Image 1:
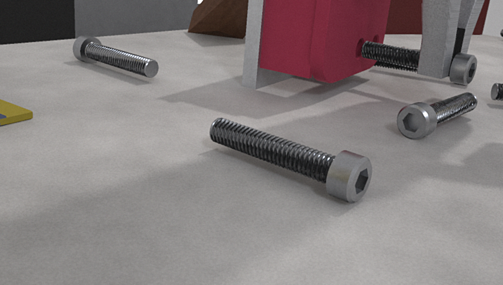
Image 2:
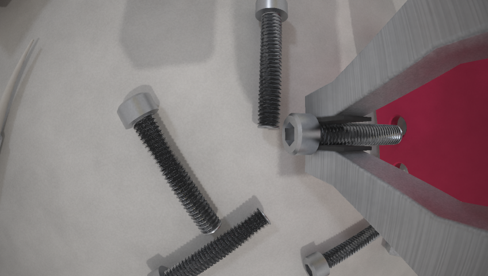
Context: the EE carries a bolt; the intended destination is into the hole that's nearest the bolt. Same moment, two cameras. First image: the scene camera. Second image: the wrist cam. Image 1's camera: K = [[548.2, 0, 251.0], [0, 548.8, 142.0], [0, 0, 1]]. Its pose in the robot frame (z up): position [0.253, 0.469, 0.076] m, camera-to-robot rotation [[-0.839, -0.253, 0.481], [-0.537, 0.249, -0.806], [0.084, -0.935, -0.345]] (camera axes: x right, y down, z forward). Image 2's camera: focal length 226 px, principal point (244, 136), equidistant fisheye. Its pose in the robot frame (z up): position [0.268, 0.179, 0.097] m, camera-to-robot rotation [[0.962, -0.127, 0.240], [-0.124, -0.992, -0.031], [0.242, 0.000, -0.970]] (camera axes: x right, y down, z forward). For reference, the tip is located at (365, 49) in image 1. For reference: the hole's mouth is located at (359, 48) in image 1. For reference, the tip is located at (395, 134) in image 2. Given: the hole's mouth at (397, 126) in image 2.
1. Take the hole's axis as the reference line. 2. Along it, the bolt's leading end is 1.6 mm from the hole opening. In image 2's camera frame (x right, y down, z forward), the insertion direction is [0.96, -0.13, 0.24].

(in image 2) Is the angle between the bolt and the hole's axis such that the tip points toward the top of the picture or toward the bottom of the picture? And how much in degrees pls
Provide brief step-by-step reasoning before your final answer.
Tip at (395, 134)
50 mm back along its center line: (315, 134)
If it were straight, that would be at (316, 150)
The difference has a component of 16.4 px toward the top of the picture
At about 2.62 px/mm, that's 16.4 / 2.62 = 6.3 mm
Its back end leans asin(6.3 / 50) = 7° that way, so its tip points toward the bottom of the picture
=> 7° down

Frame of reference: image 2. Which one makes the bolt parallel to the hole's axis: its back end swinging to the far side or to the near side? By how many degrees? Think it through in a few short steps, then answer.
Tip at (395, 134)
50 mm back along its center line: (315, 134)
If it were straight, that would be at (316, 150)
The difference has a component of 1.6 px to the near side
At about 1.35 px/mm, that's 1.6 / 1.35 = 1.2 mm
Its back end leans asin(1.2 / 50) = 1° that way, so its tip points to the far side
=> 1° to the far side
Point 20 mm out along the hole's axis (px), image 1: (393, 55)
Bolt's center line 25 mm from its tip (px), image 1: (405, 57)
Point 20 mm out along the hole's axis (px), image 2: (372, 131)
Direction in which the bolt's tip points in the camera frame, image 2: [0.97, 0.00, 0.25]
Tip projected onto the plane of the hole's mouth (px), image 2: (397, 134)
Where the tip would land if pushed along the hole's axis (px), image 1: (362, 48)

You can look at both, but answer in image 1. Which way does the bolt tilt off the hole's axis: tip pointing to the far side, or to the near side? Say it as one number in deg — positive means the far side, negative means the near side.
7

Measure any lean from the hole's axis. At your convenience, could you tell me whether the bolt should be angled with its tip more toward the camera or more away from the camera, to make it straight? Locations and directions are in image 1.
Toward
